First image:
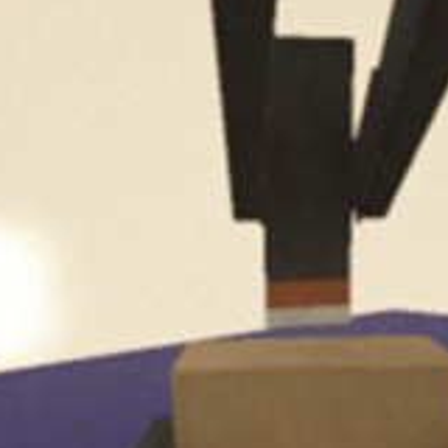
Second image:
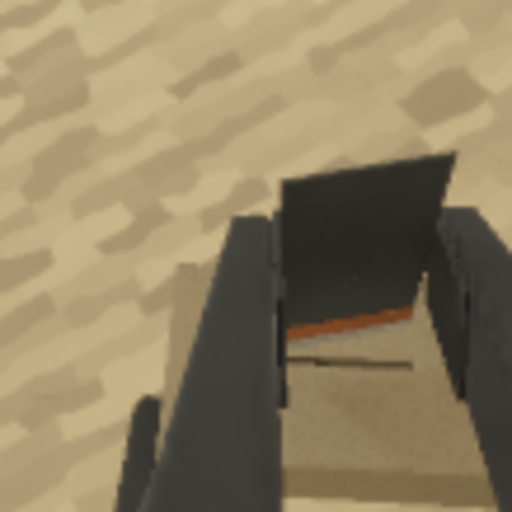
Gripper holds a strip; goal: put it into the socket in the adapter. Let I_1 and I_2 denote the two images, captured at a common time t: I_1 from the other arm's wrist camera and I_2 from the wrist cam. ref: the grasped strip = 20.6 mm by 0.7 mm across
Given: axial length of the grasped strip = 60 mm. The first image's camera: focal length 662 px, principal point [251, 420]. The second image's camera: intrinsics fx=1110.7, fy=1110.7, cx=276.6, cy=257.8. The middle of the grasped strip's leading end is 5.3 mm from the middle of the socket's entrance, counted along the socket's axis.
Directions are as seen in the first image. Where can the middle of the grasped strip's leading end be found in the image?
[308, 324]

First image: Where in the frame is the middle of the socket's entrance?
[310, 349]

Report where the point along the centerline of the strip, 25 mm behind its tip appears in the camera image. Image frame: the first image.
[308, 211]

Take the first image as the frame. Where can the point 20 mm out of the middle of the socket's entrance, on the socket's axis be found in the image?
[310, 260]

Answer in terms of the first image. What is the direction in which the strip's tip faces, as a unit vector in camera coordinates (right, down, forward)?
[0.03, 0.96, 0.28]

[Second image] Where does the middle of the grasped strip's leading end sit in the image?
[346, 337]

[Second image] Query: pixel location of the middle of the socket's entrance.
[346, 362]

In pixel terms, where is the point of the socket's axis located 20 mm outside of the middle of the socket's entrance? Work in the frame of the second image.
[352, 321]

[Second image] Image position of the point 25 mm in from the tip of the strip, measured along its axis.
[353, 280]

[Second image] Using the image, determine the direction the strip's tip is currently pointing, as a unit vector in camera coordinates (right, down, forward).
[0.01, 0.39, 0.92]

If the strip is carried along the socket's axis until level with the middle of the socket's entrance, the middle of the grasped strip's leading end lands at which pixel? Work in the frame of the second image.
[344, 347]

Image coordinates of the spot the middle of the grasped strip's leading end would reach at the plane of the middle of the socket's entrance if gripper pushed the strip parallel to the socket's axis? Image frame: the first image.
[308, 347]

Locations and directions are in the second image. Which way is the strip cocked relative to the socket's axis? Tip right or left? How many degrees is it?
0°

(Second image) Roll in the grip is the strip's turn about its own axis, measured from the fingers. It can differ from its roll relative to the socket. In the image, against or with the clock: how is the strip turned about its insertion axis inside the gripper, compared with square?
against the clock

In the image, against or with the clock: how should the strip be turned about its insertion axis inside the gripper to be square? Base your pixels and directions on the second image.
with the clock

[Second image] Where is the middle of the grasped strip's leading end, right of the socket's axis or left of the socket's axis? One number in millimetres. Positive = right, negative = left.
-1

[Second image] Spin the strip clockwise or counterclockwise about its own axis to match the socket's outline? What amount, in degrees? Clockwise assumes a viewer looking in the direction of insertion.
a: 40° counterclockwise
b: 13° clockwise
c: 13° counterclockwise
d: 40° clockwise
b

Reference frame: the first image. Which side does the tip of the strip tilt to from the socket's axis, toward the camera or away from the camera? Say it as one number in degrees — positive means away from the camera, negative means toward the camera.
0
